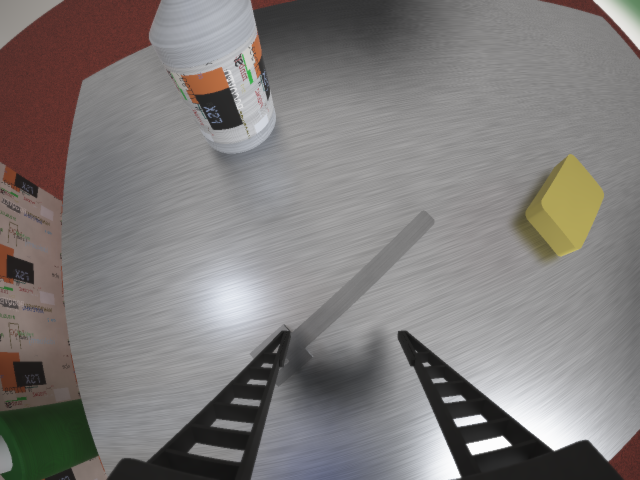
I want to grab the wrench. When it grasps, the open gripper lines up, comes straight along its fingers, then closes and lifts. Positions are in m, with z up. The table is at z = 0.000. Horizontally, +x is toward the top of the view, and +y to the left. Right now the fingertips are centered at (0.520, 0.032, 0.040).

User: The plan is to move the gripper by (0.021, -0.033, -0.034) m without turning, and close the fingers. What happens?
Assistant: A finger hits the wrench on the way in.

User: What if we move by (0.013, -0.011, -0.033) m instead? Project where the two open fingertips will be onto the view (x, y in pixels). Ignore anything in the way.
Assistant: (313, 313) and (401, 313)

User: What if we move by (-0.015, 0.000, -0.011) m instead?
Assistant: (292, 359) and (393, 358)
